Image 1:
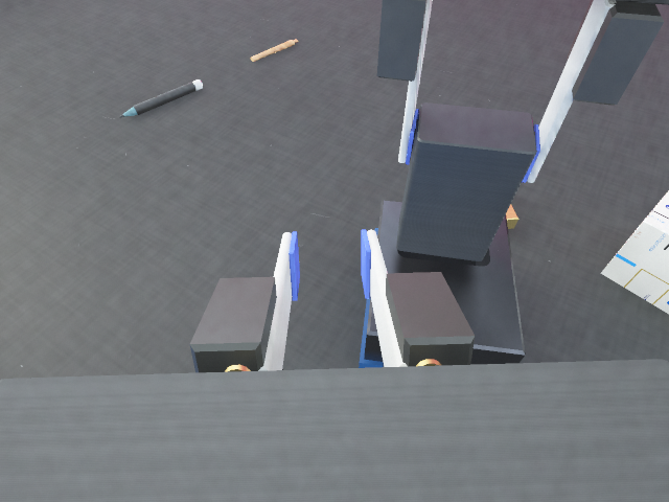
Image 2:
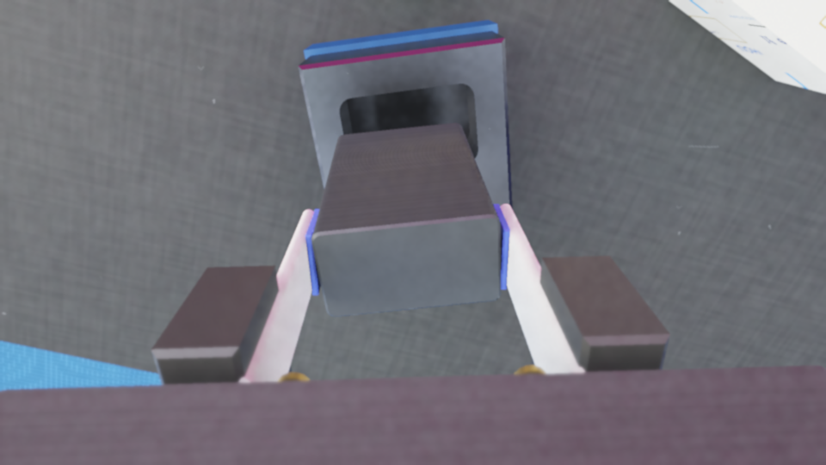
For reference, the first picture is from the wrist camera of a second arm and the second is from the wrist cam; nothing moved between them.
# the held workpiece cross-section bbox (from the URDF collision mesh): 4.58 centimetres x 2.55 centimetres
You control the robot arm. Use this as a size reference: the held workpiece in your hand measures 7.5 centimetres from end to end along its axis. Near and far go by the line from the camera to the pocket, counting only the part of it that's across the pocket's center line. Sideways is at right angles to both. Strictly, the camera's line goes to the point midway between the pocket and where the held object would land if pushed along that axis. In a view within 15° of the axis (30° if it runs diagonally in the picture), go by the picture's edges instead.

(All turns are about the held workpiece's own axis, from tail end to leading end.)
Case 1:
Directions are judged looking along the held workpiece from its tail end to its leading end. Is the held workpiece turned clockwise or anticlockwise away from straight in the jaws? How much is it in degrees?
Anticlockwise, 4°
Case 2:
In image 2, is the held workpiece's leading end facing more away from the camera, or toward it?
Away
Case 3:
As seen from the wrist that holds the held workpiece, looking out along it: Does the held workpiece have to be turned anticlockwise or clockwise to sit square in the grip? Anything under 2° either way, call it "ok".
Clockwise
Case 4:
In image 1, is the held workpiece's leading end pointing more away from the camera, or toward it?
Away
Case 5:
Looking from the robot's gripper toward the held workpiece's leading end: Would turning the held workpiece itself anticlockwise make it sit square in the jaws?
No
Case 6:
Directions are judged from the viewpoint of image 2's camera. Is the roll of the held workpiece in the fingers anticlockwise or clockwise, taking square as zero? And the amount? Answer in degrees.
Anticlockwise, 4°
